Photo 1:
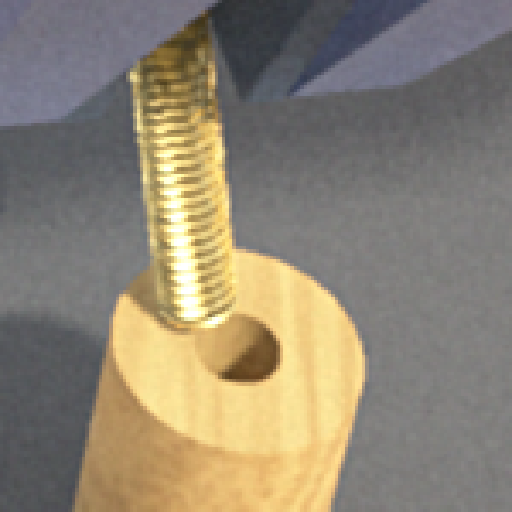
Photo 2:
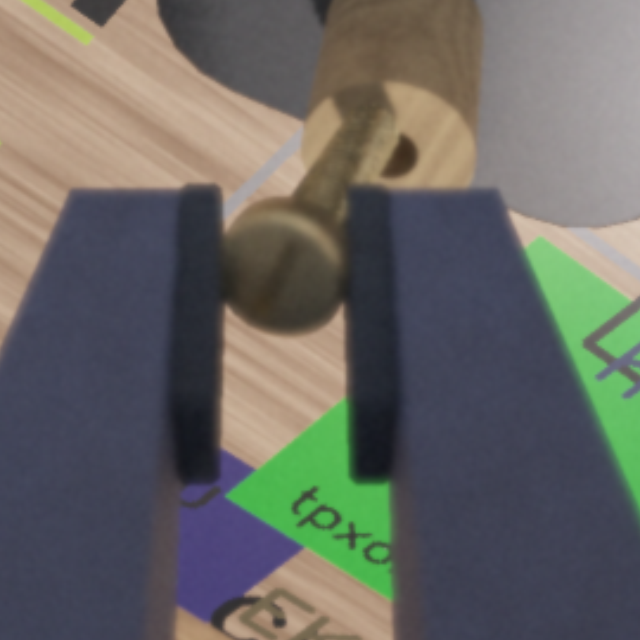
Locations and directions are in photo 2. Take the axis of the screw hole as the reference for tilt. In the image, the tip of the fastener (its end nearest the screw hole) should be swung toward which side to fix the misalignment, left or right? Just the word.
left

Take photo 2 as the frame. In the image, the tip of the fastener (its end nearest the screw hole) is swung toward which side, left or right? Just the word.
right

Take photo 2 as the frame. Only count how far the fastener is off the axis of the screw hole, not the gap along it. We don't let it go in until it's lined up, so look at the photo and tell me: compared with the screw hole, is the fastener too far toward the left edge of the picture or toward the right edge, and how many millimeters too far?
Toward the left edge, 1 mm

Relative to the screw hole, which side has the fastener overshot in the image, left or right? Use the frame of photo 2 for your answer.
Left

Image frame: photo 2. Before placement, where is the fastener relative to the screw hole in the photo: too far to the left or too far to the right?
It's too far to the left.

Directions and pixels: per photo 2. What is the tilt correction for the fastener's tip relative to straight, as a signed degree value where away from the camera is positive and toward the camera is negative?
-15°

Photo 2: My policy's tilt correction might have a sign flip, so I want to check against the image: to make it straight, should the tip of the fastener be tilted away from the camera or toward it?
The tip should be tilted toward the camera.

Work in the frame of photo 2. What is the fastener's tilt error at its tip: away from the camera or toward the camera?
The tip is off by 15° away from the camera.

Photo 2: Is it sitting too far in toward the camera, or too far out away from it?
Too far in toward the camera

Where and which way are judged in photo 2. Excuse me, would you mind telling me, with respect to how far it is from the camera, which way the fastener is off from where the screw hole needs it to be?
Too near the camera

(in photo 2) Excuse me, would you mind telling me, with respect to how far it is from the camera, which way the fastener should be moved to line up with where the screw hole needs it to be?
Farther from the camera
